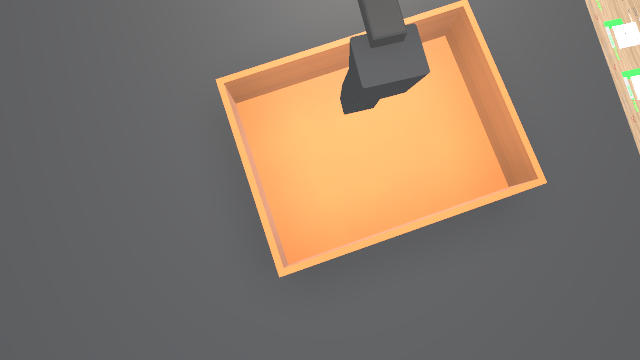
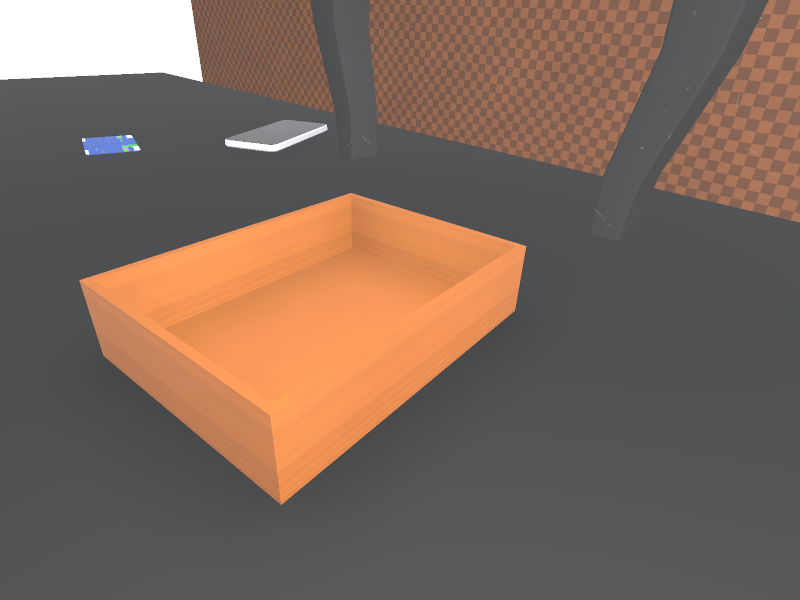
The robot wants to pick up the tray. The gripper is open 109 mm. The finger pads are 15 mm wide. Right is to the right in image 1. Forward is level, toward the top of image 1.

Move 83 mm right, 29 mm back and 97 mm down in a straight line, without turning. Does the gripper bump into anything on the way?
Yes
